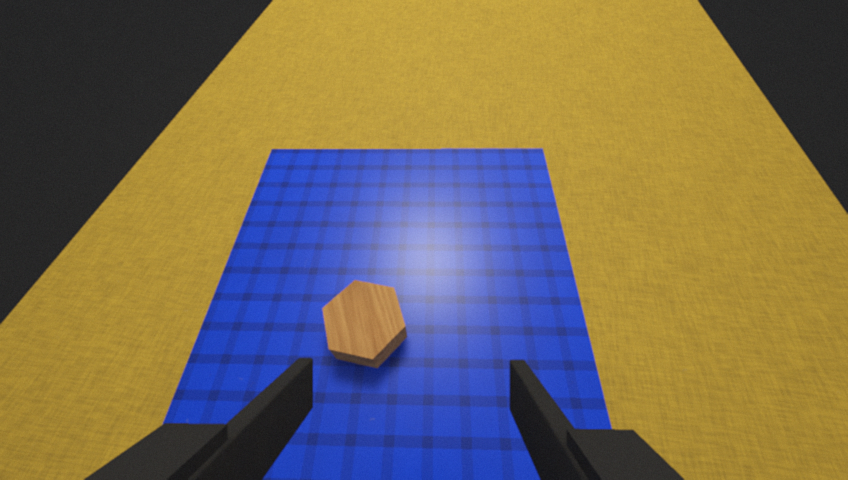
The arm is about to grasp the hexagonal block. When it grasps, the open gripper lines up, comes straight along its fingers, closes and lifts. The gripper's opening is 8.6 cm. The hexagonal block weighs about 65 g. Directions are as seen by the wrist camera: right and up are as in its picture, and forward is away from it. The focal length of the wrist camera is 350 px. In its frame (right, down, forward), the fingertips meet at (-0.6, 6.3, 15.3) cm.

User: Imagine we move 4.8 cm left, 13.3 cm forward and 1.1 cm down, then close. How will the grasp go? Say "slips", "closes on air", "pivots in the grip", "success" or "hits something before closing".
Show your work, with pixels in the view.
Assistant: Open fingertips: (306, 330) and (410, 331)
Their height above the table: 4.2 cm
Way in: clear.
Between the pads: nothing. They close 0.8 cm short of it.
Answer: closes on air
